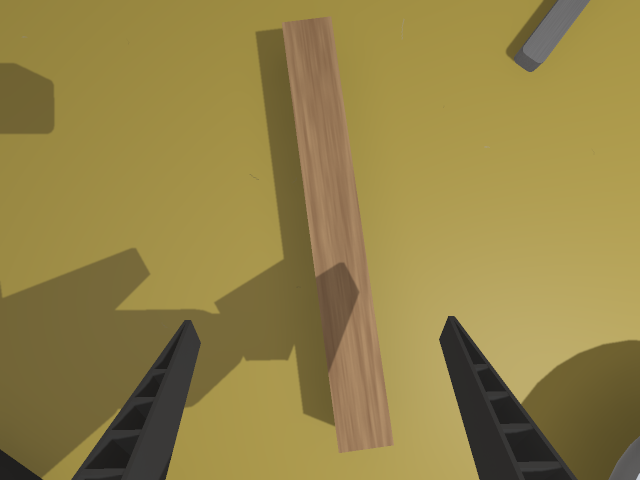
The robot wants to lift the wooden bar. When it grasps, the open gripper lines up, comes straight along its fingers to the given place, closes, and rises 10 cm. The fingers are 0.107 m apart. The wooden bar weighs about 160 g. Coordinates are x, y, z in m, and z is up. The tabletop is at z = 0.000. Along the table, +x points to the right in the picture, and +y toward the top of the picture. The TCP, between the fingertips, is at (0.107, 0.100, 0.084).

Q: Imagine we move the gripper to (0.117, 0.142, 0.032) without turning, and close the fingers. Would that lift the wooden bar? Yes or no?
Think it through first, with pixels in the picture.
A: Open fingertips: (246, 242) and (423, 239)
Their height above the table: 0.032 m
Way in: clear.
The fingers overlap it by 0.008 m from their tips.
Width at the pads: 0.033 m
Once gripped, the pads press on it about 10° from head-on.
Weight: about 160 g
Center of mass: (333, 225)
The pads can hold that.
Answer: Yes

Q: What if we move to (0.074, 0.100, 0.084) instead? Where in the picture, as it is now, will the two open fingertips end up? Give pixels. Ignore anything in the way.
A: (118, 331) and (366, 328)

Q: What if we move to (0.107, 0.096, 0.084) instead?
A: (195, 339) and (443, 335)

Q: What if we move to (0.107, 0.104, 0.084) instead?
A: (196, 321) and (443, 317)

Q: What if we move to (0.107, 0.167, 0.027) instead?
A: (233, 204) and (405, 202)

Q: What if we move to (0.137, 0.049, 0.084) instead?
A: (264, 455) and (518, 451)

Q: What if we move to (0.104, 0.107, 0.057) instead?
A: (210, 307) and (417, 304)

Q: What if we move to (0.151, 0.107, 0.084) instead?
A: (296, 314) and (542, 311)

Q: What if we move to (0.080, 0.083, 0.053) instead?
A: (165, 352) and (370, 349)
